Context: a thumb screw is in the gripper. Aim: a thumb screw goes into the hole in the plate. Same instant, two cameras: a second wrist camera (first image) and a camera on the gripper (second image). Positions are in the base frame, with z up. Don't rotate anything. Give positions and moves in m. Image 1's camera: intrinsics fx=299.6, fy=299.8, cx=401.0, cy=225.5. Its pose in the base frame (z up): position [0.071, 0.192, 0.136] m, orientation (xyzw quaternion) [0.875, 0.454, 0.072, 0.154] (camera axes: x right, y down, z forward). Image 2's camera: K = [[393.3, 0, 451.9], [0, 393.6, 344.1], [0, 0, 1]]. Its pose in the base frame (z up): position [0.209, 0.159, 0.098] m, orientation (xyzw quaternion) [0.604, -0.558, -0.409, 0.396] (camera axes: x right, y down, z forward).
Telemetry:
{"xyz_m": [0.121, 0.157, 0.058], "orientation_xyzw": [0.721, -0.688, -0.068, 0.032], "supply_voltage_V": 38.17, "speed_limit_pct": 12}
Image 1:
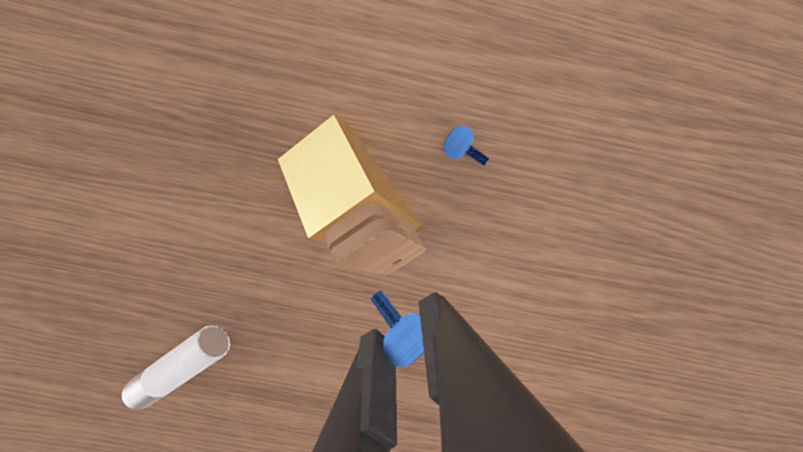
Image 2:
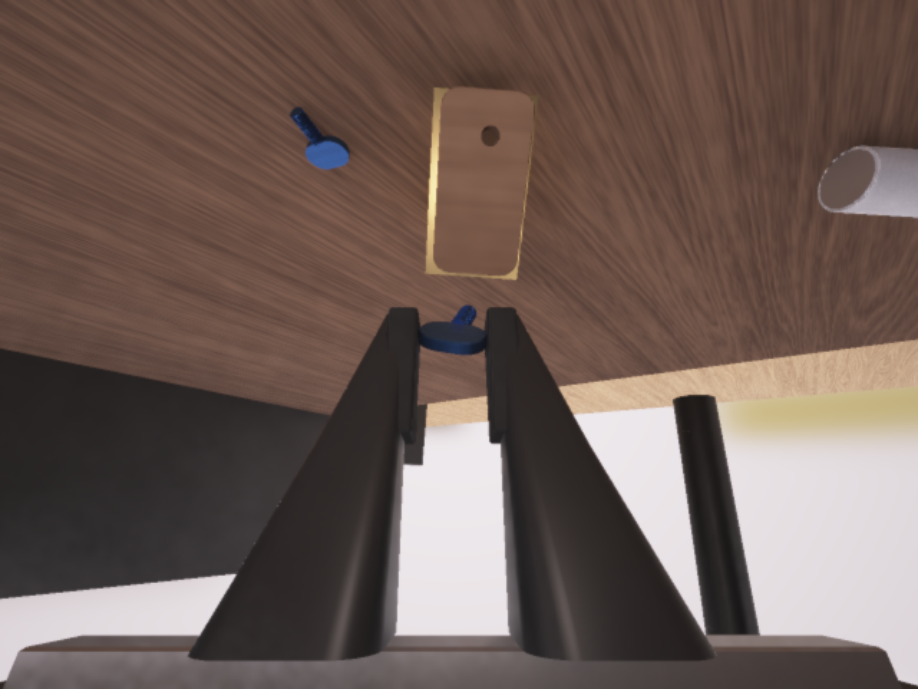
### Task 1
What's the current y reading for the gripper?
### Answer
0.157 m
